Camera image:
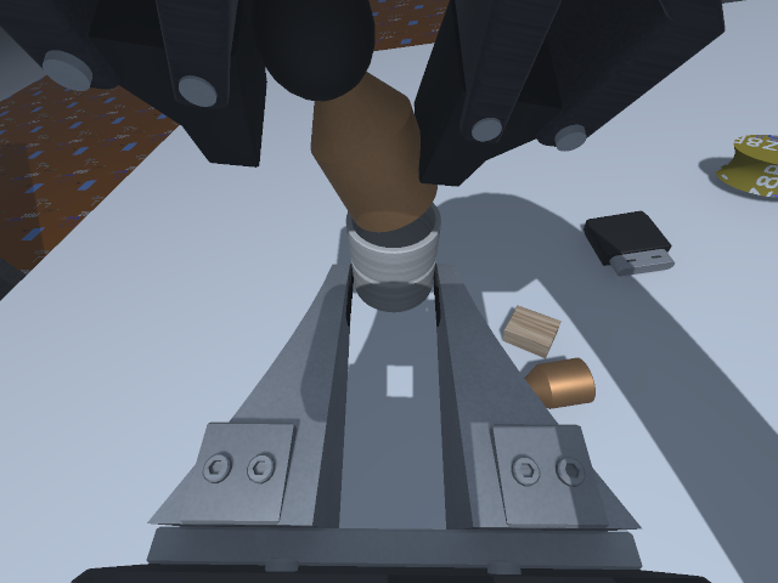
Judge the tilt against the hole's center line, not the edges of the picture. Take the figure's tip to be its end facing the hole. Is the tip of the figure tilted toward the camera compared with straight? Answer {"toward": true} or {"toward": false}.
{"toward": false}
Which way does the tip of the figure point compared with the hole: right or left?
Right
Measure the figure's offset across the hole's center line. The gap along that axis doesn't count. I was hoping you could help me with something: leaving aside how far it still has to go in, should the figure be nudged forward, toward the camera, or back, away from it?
back
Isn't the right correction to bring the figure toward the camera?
No
